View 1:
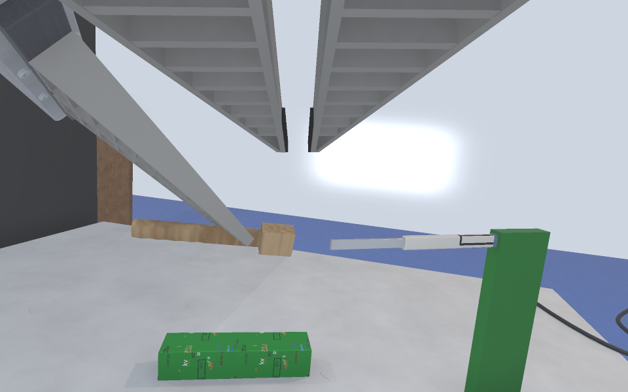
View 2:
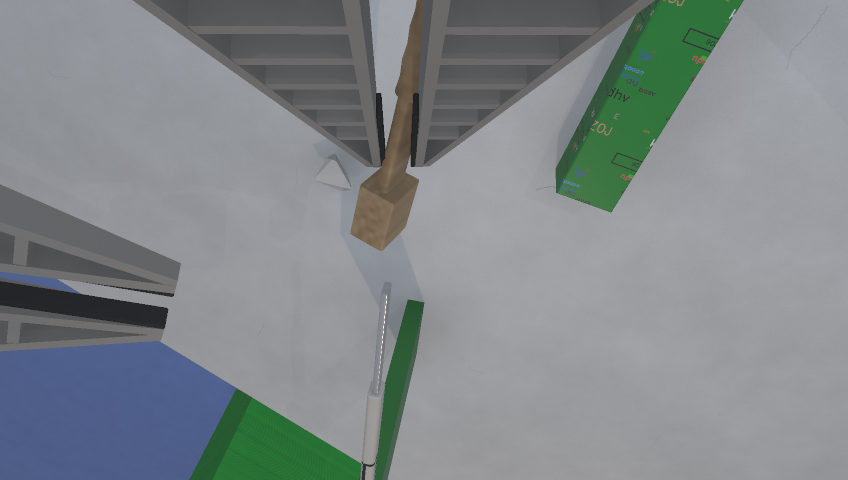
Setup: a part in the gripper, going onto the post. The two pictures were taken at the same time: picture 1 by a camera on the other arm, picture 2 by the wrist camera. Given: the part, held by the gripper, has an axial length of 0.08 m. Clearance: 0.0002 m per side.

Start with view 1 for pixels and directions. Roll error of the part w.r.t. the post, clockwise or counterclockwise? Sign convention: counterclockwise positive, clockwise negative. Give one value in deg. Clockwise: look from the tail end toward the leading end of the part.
-18
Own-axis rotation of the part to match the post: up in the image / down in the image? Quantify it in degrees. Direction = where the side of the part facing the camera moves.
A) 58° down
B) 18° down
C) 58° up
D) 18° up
D
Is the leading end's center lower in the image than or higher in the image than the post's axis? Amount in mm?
2.6 mm higher
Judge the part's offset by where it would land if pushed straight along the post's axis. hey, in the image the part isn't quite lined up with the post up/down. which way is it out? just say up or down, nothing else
up
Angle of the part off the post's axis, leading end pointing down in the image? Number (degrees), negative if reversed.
6
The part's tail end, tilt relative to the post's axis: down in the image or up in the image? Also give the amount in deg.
6° up
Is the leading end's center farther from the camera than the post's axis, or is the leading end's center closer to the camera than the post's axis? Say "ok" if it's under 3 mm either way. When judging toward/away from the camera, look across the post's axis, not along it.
closer
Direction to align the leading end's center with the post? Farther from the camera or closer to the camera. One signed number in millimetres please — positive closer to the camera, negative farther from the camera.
-4.3
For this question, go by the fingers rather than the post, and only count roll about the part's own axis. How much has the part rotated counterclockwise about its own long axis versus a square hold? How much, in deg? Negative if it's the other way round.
-31
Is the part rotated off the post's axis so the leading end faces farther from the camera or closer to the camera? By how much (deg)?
6° closer
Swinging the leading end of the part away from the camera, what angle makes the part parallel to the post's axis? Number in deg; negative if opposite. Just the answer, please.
6
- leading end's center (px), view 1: (292, 240)
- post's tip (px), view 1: (330, 244)
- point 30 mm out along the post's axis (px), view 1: (280, 246)
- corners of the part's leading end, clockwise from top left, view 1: (293, 224), (295, 235), (290, 257), (289, 245)
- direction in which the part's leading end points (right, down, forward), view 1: [0.97, 0.11, 0.23]
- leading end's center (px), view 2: (378, 230)
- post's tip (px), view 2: (386, 287)
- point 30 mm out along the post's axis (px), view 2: (394, 208)
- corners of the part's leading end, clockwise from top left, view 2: (348, 234), (375, 209), (406, 226), (381, 252)
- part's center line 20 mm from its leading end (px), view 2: (392, 174)
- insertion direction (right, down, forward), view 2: [-0.11, 0.79, 0.60]
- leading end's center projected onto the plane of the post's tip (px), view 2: (373, 293)
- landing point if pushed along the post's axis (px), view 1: (333, 240)
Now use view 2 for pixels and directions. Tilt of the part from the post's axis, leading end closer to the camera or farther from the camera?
farther
